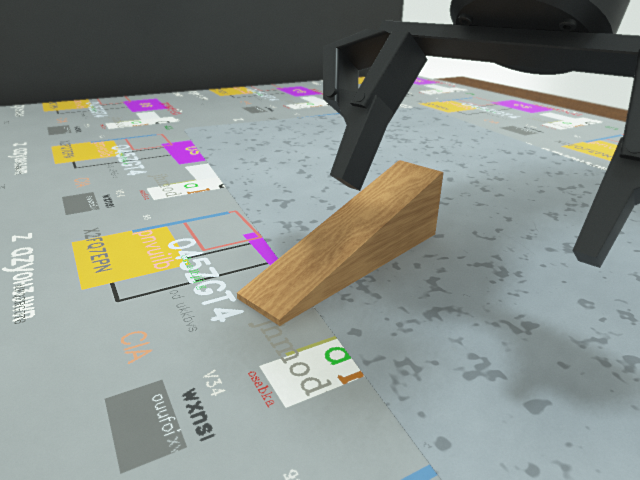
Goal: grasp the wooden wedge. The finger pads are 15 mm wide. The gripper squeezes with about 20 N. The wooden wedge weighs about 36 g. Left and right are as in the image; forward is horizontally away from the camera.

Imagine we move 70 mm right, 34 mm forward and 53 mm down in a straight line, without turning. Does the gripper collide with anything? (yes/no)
yes
